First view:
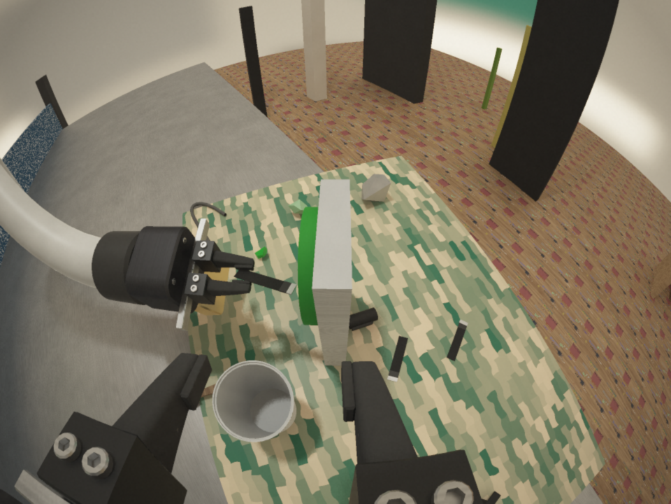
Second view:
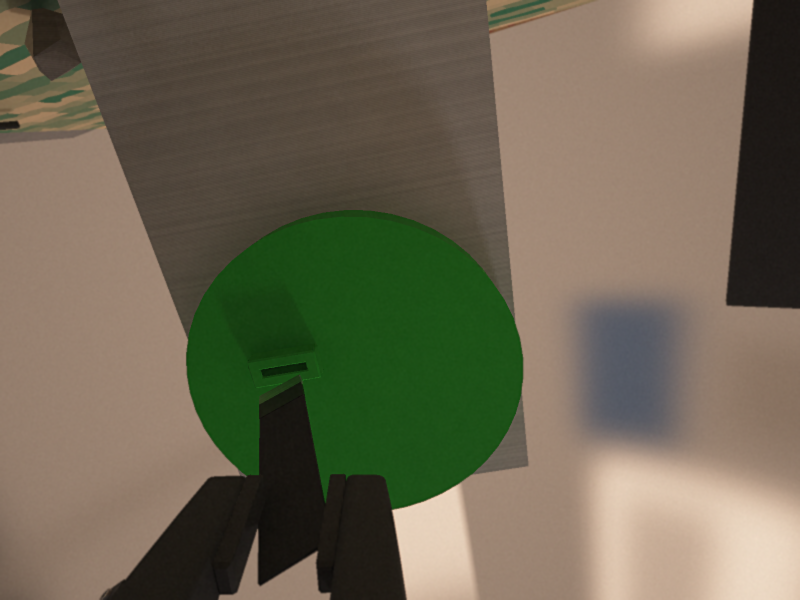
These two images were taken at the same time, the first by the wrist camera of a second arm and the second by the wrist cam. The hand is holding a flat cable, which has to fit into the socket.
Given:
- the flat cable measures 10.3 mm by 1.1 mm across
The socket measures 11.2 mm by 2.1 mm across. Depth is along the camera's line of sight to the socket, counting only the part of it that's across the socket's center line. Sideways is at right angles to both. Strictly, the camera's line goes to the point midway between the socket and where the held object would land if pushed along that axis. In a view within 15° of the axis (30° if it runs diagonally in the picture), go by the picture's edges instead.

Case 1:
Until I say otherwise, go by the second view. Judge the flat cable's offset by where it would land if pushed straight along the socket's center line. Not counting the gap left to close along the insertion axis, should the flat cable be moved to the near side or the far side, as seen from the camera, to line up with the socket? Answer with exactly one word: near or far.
near
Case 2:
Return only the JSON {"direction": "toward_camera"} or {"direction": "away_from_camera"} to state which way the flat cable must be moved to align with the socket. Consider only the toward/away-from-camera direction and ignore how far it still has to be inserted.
{"direction": "toward_camera"}
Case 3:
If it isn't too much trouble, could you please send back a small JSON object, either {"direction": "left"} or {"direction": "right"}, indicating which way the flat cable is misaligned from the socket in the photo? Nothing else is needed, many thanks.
{"direction": "right"}
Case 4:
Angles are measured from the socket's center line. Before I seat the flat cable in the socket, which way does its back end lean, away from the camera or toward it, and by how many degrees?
Toward the camera, by 11 degrees.
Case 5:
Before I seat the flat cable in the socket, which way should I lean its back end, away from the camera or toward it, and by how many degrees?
Away from the camera, by 11 degrees.
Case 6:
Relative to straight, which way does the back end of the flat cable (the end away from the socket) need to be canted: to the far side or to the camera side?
Far side
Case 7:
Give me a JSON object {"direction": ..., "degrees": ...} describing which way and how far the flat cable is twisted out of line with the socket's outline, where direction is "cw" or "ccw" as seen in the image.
{"direction": "ccw", "degrees": 14}
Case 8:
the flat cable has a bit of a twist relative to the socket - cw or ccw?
ccw
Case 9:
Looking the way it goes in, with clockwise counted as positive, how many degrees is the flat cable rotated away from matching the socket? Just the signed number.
-14
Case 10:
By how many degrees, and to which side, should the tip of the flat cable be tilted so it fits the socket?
13° to the right
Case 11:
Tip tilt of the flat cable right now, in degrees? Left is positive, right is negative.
+13°
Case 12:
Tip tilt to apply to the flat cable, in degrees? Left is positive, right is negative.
-13°
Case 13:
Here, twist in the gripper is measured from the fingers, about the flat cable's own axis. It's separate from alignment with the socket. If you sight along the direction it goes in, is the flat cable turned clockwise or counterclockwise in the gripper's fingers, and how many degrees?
Counterclockwise, 25 degrees
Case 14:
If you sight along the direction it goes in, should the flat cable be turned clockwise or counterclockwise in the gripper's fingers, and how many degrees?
Clockwise, 25 degrees
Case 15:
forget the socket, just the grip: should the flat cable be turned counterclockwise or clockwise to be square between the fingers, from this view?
clockwise
